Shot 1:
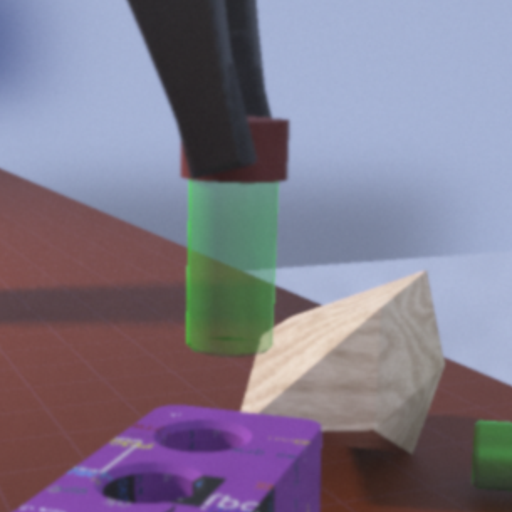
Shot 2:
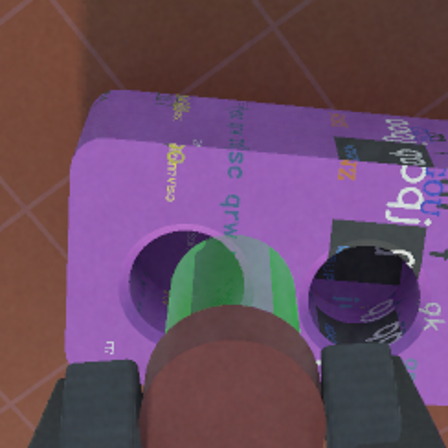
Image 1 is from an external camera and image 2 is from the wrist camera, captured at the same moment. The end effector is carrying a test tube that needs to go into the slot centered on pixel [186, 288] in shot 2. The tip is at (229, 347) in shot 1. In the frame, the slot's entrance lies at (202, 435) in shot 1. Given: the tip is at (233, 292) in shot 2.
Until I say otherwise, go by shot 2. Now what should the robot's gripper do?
Shift the test tube 6.9 mm left and 8.4 mm away from the camera. Then slide it straight in.
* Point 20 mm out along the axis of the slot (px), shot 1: (201, 346)
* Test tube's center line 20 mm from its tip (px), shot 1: (231, 251)
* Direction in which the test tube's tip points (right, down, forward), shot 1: [-0.03, 0.97, 0.22]
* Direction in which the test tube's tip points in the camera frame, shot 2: [-0.09, -0.41, 0.91]
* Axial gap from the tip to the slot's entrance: 22.3 mm
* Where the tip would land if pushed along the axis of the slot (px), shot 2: (233, 240)
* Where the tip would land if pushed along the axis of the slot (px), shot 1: (229, 450)

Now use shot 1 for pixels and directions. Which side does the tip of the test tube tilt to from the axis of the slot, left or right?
Left

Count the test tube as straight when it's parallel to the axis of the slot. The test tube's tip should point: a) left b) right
b

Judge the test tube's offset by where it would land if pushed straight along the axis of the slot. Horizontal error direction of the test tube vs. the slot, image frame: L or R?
R

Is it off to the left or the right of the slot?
right
